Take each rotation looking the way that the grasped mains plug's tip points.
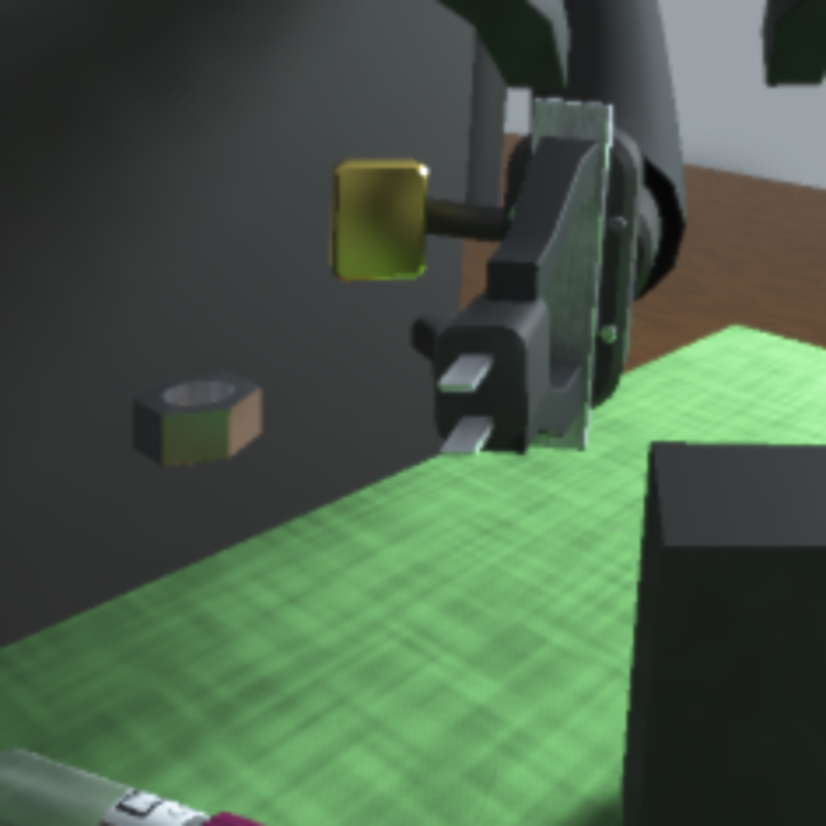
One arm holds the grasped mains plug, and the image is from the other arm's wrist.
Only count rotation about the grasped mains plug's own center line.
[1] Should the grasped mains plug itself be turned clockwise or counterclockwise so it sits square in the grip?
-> Counterclockwise
